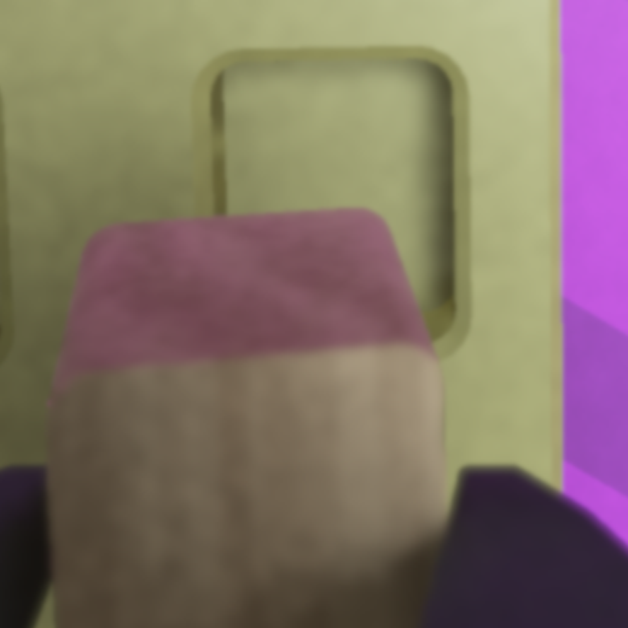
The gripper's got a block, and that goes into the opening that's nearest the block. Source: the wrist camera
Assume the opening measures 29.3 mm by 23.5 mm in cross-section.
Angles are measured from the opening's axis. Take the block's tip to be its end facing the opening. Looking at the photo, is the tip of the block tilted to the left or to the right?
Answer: To the left.
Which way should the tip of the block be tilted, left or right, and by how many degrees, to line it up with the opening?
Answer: Right, 8.0 degrees
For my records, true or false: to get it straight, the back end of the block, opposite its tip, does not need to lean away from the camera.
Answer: False
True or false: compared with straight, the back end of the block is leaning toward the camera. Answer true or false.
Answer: true
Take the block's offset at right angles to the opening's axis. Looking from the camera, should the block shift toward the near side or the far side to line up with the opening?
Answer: Near side
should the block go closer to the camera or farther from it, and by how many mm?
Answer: closer to the camera, 2.2 mm
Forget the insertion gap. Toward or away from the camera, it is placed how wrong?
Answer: Too far away from the camera
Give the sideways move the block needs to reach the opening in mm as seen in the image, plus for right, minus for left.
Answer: +2.9 mm
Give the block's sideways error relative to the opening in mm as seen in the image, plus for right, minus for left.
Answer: -2.9 mm
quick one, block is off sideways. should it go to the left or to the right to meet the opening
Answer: to the right
